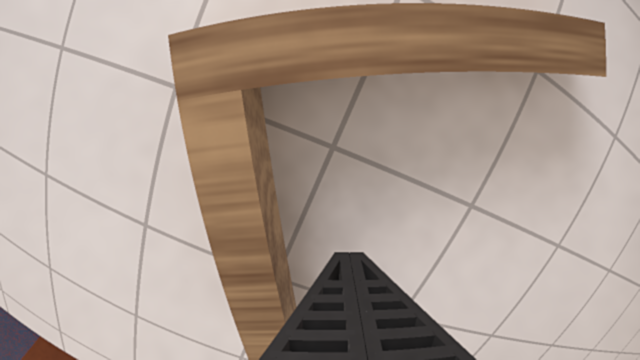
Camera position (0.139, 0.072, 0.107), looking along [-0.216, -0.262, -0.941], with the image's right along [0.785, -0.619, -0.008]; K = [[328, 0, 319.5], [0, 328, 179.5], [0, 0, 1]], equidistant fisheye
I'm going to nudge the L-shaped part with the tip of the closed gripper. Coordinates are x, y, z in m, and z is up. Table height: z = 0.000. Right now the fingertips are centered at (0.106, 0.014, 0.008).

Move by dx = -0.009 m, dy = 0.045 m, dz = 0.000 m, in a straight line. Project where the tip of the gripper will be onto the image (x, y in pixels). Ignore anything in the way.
(244, 182)

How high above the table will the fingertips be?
0.008 m

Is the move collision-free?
No.
